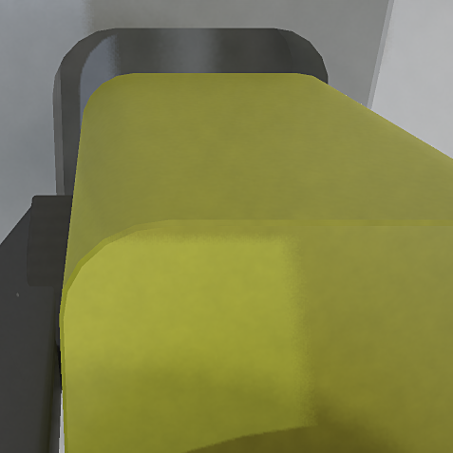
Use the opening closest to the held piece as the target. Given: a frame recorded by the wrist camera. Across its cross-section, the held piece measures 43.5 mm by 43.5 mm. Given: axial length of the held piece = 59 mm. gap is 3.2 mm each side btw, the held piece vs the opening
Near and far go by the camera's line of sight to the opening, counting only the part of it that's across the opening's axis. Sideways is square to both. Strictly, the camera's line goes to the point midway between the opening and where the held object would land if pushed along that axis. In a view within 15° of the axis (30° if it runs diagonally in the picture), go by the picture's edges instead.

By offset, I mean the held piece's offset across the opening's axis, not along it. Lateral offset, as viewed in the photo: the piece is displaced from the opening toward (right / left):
Right
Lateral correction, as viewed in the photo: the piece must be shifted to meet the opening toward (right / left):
Left
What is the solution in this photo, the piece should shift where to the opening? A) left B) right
A
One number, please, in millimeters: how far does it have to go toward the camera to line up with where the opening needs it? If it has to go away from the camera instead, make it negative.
+3 mm
